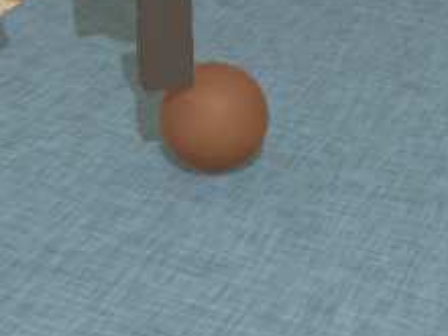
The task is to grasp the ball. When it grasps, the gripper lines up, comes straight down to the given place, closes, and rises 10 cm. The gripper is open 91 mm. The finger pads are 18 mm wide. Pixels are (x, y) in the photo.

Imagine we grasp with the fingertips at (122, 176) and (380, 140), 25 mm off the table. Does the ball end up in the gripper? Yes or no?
No
